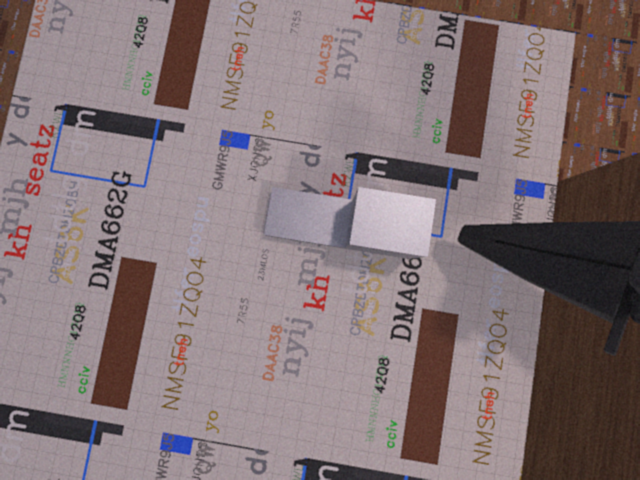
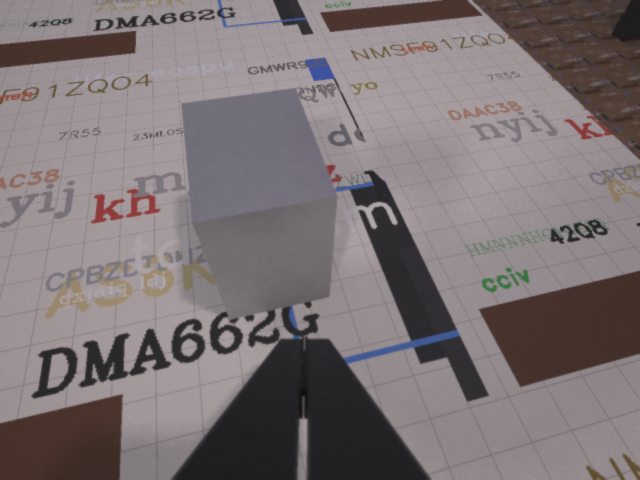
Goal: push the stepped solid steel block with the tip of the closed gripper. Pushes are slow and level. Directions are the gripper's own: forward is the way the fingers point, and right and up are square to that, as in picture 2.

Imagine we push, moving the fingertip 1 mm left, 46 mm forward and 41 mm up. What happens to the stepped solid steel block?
It slides, and turns counterclockwise by about 10° (seen from above).

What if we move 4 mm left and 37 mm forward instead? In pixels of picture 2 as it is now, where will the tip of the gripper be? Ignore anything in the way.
[296, 307]

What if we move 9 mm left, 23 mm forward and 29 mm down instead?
[285, 387]

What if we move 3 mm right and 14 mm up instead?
[312, 308]
